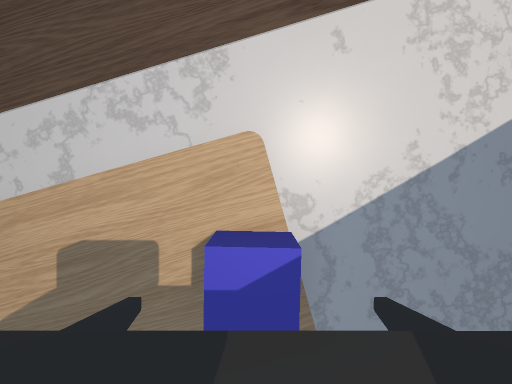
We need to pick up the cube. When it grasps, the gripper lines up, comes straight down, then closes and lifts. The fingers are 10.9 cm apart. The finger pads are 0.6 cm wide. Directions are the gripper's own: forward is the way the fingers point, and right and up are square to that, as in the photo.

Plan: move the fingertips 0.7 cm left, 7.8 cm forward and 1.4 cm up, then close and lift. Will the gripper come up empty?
No

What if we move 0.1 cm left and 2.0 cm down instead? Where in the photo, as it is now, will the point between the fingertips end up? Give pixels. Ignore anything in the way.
(254, 343)

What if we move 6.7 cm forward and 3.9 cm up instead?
(257, 207)
